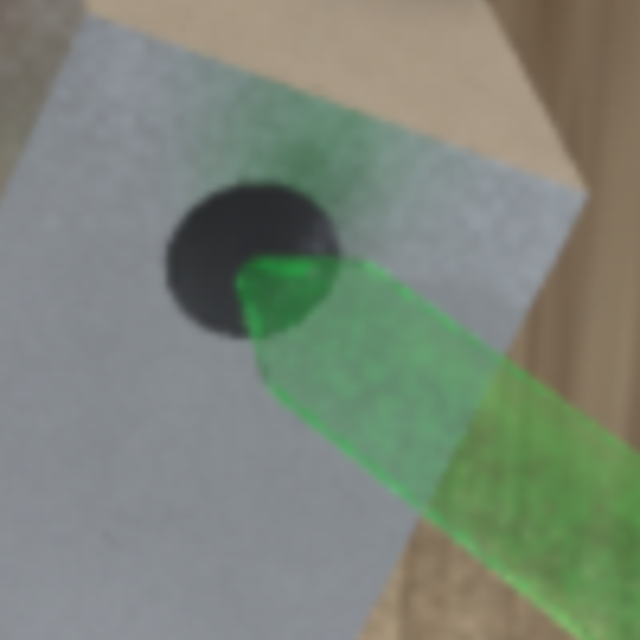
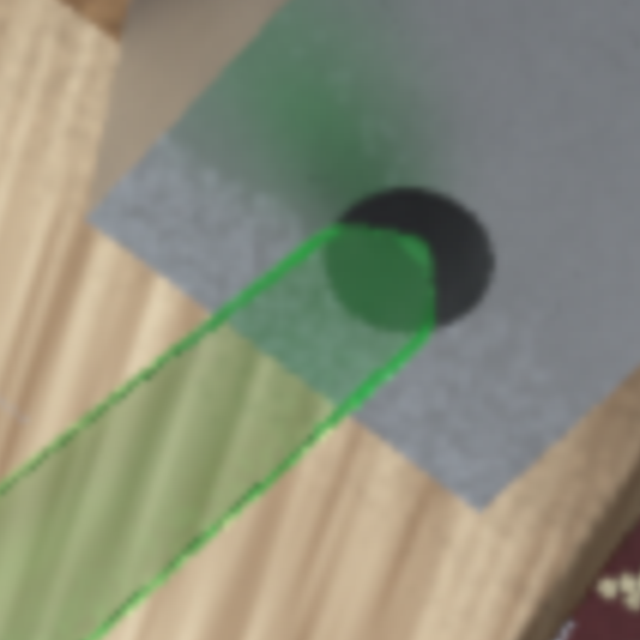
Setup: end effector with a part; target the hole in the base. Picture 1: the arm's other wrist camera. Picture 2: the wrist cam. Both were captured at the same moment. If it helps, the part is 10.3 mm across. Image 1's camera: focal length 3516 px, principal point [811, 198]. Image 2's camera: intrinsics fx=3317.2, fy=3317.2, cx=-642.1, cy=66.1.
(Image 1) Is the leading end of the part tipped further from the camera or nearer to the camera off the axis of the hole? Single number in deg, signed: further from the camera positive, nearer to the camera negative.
-5.6

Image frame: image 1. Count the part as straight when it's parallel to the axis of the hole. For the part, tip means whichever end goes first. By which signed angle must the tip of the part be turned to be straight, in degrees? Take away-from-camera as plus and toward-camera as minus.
+5.6°

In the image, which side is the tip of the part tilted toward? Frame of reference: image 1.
Left

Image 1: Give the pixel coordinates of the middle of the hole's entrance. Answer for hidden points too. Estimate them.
[253, 261]

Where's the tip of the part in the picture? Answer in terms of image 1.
[254, 277]

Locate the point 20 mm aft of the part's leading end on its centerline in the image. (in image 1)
[421, 403]

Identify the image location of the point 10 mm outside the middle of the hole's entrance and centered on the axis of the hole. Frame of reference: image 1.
[276, 332]

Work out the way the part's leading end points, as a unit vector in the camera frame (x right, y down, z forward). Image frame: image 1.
[-0.62, -0.37, 0.70]

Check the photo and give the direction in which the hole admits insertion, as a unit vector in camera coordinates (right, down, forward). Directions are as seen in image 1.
[-0.28, -0.43, 0.86]

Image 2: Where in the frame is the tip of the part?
[412, 253]

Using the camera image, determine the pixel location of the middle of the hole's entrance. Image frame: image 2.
[408, 261]

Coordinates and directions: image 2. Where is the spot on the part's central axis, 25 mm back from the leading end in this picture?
[265, 377]

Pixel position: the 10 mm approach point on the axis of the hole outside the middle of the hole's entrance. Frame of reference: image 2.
[408, 326]

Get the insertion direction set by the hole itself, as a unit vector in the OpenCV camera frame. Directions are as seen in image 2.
[0.28, -0.39, 0.88]

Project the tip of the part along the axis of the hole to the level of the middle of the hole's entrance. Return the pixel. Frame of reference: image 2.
[412, 249]

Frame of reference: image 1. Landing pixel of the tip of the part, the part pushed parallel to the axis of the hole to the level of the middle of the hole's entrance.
[253, 273]
